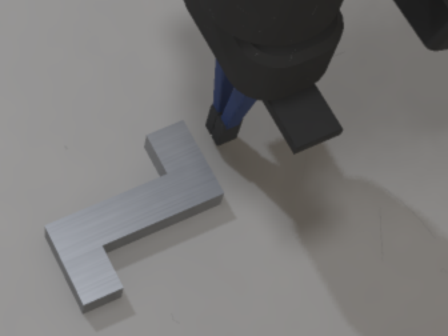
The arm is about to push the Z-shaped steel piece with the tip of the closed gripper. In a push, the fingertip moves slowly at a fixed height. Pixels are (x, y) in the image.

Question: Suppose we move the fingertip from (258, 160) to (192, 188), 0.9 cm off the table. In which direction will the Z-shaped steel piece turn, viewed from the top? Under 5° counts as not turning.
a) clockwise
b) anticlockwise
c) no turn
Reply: c
